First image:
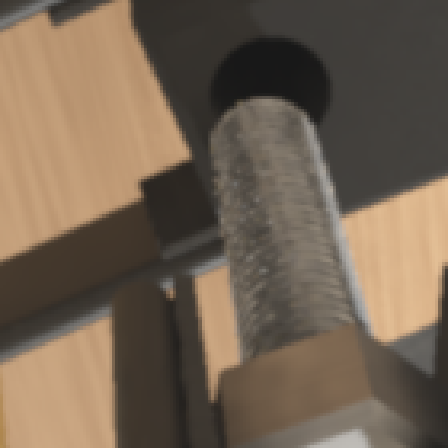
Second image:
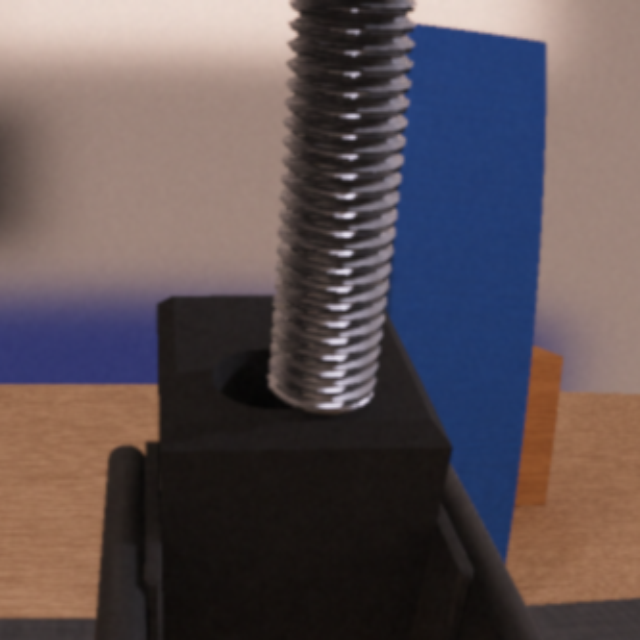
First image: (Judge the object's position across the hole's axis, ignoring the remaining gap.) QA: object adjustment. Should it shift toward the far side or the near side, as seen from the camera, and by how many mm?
Near side, 5 mm
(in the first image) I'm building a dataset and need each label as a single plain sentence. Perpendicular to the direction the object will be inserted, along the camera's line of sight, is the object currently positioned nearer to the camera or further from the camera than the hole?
It is positioned further from the camera.
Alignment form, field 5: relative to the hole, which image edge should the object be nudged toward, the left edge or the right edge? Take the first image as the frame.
Right edge
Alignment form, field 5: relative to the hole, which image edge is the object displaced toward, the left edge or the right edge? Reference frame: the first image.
Left edge
